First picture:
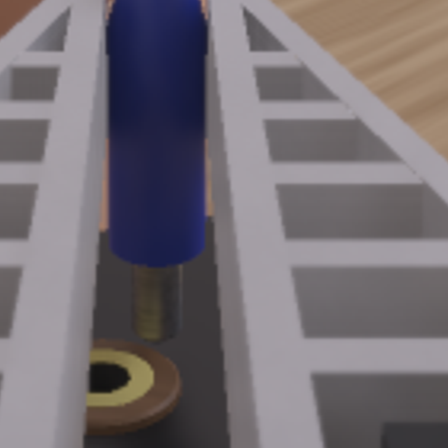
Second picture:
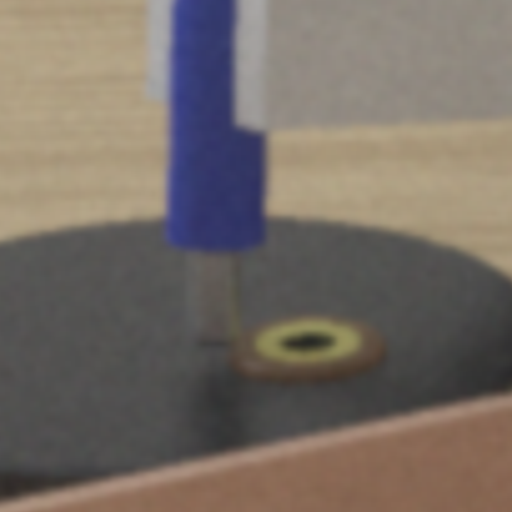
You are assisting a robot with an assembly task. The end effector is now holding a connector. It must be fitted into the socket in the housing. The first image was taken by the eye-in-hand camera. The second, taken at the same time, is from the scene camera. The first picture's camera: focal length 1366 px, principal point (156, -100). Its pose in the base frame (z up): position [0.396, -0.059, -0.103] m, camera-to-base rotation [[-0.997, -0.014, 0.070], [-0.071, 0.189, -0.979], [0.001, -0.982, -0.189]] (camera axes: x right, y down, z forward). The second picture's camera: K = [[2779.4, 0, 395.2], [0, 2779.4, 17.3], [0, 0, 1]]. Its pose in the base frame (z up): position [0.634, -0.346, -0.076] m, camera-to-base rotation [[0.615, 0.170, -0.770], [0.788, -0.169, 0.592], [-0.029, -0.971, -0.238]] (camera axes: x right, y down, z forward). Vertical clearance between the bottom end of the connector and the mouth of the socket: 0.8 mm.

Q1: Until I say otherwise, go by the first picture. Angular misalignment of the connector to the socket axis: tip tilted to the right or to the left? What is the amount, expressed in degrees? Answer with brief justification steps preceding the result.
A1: Tip at (156, 332)
30 mm back along its center line: (156, 74)
If it were straight, that would be at (156, 65)
The difference has a component of 0.7 px to the left
At about 9.66 px/mm, that's 0.7 / 9.66 = 0.1 mm
Its upper end leans asin(0.1 / 30) = 0° that way
So: 0 degrees

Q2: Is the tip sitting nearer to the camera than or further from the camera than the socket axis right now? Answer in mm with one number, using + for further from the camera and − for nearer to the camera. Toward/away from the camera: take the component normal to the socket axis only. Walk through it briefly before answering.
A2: The first picture: tip at (156, 332), socket at (100, 377)
The second picture: tip at (213, 341), socket at (307, 342)
Let g be the gap along the axis, d the offset away from the first picture's camera, and s the offset to the right in the first picture
s ≈ 6.0 mm
In the first picture it looks 4.5 mm out along the axis: 0.87 g + 0.5 d - 0.01 s = 4.5
In the second picture it looks 0.5 mm out along the axis: 0.94 g - 0.23 d + 0.26 s = 0.5
Solving: g = 0.8 mm, d = 7.8 mm
So: 7.8

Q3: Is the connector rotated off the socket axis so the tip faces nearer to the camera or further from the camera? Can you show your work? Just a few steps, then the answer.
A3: If it were straight, the connector would be seen about 62° from end-on
It's seen about 57° from end-on
Its upper end leans 62 - 57 = 5° nearer to the camera, so its tip points further from the camera
So: further
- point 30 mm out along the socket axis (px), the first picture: (98, 97)
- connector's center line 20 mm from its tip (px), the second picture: (217, 153)
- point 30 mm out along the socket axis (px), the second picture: (296, 64)
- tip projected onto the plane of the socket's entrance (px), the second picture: (213, 348)
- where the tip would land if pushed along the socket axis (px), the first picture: (156, 339)
